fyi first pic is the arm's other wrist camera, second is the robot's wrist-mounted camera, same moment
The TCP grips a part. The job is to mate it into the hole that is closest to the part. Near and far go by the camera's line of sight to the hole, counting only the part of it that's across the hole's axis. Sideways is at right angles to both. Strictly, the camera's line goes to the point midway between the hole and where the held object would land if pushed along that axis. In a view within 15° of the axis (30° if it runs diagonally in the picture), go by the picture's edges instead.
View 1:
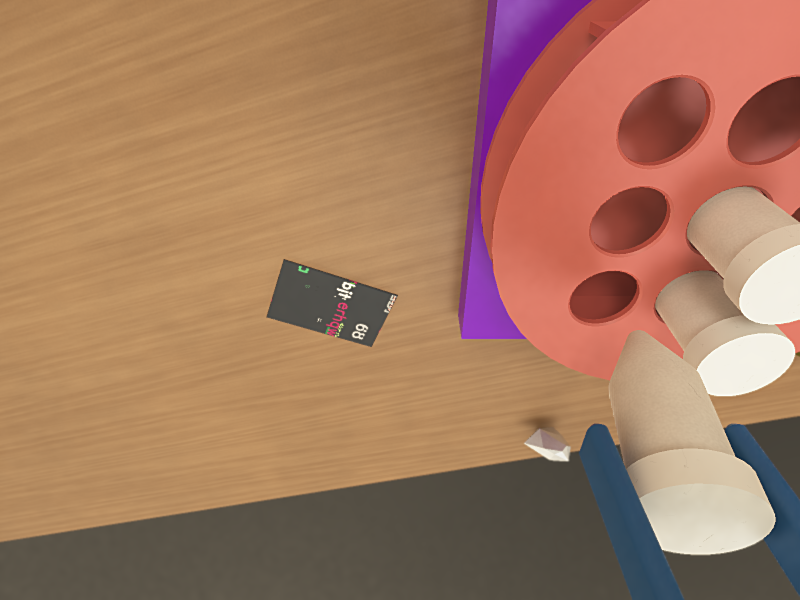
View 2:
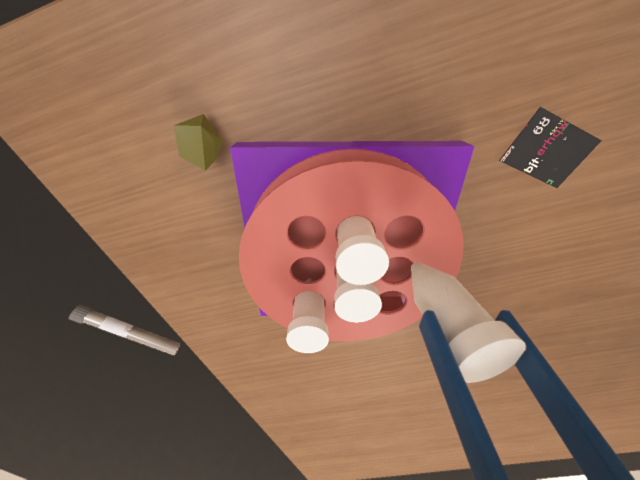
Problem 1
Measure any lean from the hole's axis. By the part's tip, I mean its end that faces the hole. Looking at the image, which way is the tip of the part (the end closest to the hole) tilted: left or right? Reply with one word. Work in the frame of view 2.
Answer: left
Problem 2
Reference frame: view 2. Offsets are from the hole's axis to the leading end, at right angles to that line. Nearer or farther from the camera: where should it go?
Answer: nearer
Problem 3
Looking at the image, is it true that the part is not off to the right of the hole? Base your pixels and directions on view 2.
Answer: Yes
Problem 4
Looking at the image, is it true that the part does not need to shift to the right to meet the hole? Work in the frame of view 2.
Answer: No
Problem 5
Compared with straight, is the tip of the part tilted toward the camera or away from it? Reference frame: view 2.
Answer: The tip is tilted 7° toward the camera.
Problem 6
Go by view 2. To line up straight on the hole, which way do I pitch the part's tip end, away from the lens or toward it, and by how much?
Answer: Away from the lens, 7°
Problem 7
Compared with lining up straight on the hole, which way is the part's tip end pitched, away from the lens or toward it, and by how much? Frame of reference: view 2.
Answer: Toward the lens, 7°
